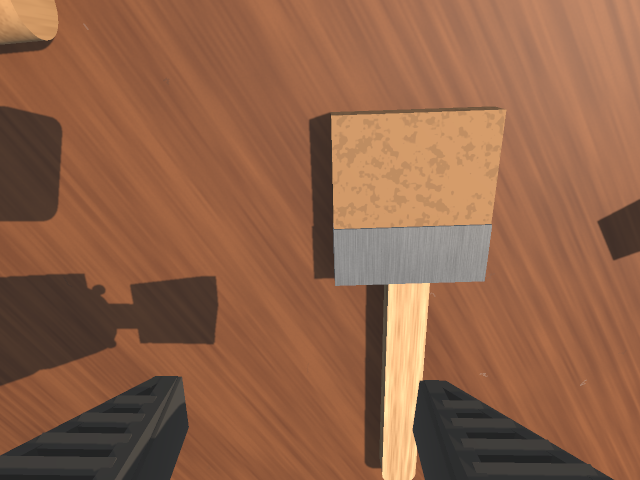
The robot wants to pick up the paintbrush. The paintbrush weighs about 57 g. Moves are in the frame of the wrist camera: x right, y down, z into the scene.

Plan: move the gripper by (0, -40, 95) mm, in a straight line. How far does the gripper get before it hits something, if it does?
About 88 mm

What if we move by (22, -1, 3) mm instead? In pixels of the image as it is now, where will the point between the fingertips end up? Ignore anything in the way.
(398, 392)

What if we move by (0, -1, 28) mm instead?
(305, 362)

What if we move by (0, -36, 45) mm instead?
(307, 240)

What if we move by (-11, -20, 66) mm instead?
(279, 284)

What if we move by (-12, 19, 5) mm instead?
(250, 479)

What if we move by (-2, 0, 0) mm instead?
(293, 404)

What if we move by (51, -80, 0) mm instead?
(530, 45)
